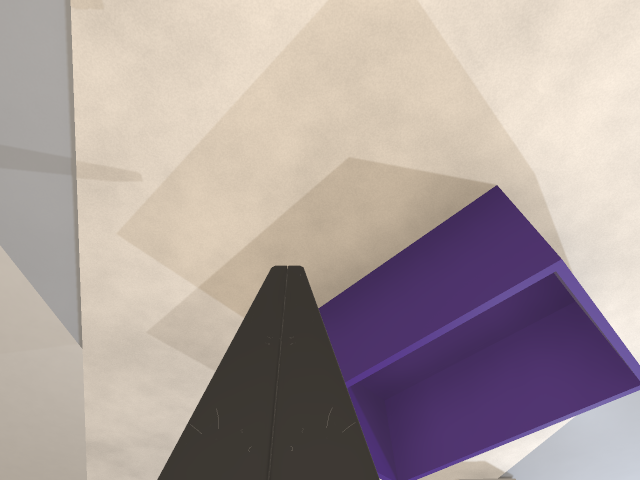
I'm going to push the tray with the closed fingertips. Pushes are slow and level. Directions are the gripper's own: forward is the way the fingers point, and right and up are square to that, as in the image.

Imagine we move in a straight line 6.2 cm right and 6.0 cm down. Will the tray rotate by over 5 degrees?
No
